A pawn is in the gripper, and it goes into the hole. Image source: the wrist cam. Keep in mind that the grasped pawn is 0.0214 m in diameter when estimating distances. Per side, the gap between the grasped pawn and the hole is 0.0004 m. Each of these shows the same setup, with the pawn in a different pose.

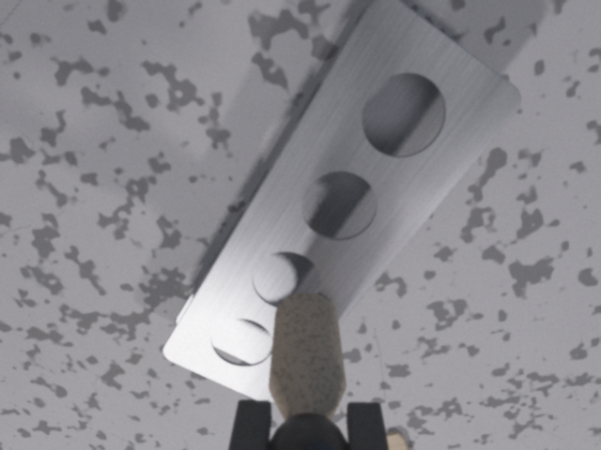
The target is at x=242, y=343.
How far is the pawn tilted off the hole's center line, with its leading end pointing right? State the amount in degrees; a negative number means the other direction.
-2

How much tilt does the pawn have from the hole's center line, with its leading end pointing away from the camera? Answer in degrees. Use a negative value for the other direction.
-1

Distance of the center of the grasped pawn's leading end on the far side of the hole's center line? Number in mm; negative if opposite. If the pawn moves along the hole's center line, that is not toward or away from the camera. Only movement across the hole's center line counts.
-15.3

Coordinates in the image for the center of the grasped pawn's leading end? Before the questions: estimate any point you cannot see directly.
x=306, y=317

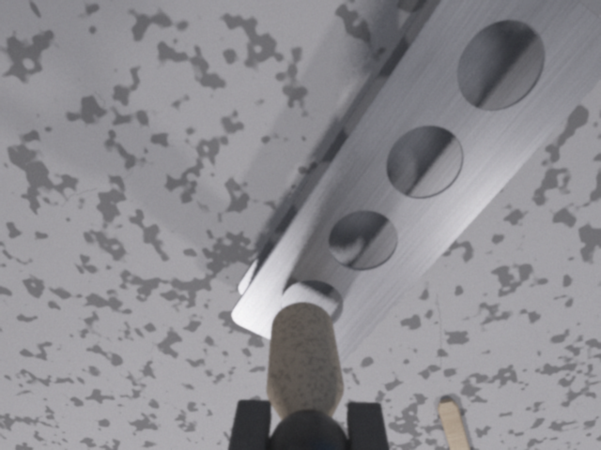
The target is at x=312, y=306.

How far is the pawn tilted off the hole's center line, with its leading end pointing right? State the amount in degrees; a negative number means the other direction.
-3

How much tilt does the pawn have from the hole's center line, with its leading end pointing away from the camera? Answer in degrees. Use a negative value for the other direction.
7

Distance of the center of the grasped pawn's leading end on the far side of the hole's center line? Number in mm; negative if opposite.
4.1

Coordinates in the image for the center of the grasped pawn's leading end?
x=302, y=328

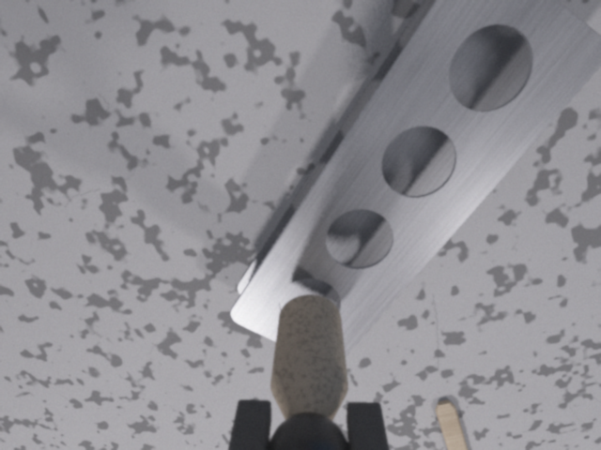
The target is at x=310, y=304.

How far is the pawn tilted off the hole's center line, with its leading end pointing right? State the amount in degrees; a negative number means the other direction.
0

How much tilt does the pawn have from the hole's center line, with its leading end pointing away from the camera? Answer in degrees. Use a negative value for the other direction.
0

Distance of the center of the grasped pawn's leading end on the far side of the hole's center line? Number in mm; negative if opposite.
0.0

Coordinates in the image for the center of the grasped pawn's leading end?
x=309, y=319

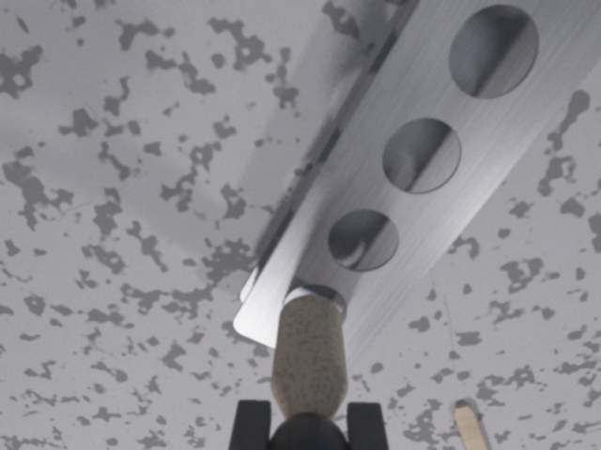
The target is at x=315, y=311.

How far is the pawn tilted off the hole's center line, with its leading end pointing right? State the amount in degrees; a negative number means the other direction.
0

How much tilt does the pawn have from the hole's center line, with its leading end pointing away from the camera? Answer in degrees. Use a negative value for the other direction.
0

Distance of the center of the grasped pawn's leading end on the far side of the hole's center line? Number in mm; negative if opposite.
1.6

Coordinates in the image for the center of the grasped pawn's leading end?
x=309, y=319

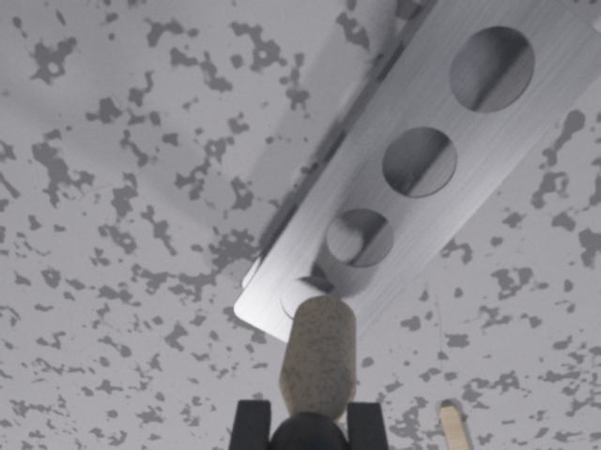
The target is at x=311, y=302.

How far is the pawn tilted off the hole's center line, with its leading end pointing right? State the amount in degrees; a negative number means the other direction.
3

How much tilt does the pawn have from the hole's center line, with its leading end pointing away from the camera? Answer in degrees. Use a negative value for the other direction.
0

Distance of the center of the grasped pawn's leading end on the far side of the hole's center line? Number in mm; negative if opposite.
-0.3

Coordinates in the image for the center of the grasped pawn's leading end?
x=324, y=321

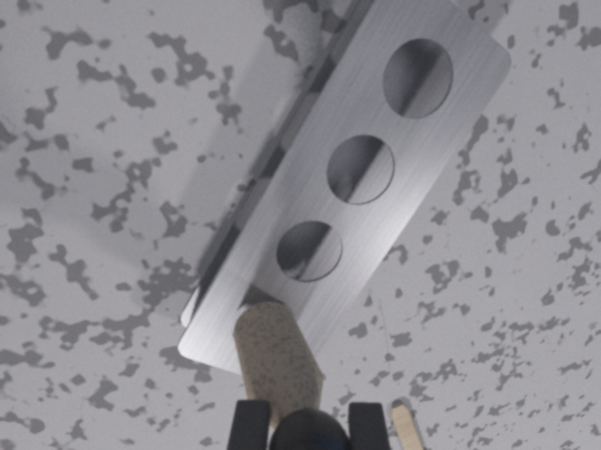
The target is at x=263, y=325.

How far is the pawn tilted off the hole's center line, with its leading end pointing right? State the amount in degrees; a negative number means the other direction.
-5

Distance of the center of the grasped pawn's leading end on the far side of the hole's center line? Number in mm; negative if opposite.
-0.3

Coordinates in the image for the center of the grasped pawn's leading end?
x=264, y=328

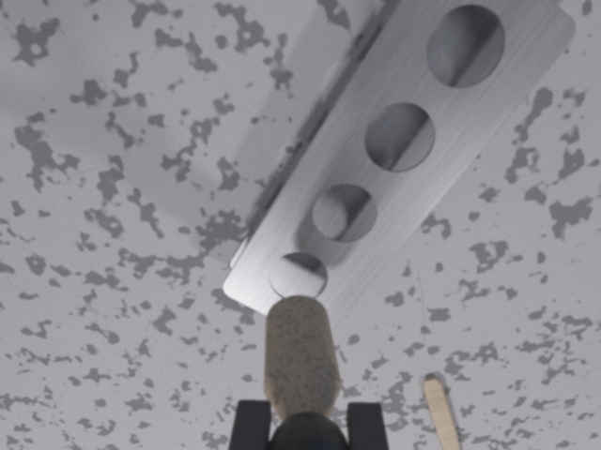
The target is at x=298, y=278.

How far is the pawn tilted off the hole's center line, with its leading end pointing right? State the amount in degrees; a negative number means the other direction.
-5

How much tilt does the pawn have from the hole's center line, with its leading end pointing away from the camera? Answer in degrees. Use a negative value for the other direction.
0

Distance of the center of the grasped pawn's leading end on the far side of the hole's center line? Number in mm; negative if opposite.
5.6

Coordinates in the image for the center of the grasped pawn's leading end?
x=297, y=320

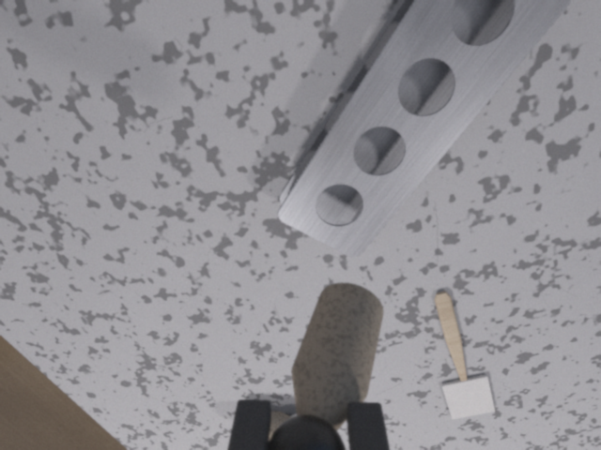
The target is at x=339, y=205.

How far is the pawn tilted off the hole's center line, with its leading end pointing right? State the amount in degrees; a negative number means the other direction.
17

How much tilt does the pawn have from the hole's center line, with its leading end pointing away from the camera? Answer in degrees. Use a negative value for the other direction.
-3

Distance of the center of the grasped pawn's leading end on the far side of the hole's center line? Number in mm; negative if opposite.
2.6

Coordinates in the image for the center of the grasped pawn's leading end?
x=350, y=305
